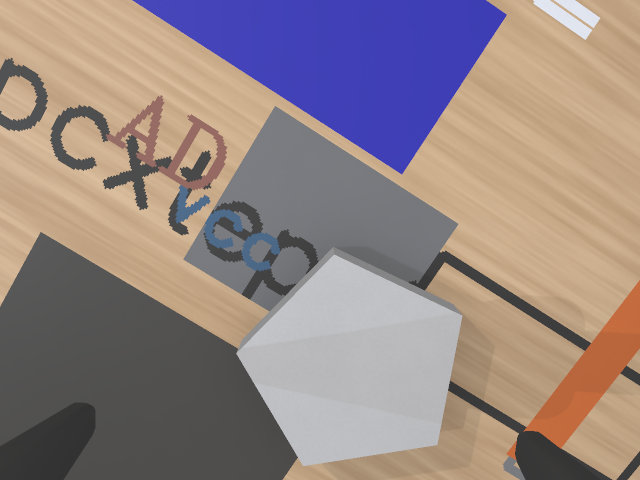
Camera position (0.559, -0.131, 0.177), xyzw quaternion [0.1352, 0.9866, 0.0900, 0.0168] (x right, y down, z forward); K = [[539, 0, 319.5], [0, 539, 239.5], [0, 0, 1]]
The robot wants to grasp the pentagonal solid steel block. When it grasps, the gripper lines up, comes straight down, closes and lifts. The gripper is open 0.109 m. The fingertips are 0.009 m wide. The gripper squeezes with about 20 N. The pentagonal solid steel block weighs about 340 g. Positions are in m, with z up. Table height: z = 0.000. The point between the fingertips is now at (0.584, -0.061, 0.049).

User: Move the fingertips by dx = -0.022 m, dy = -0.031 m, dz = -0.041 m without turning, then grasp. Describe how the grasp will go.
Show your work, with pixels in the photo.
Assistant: Open fingertips: (182, 251) and (519, 272)
Their height above the table: 0.007 m
Way in: clear.
The fingers overlap it by 0.005 m from their tips.
They meet a corner or a slope.
That's too steep for friction to hold.
Answer: It slips out as the fingers close.

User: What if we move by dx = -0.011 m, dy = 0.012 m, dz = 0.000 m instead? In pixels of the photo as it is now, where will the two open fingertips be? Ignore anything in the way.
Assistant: (149, 449) and (566, 475)
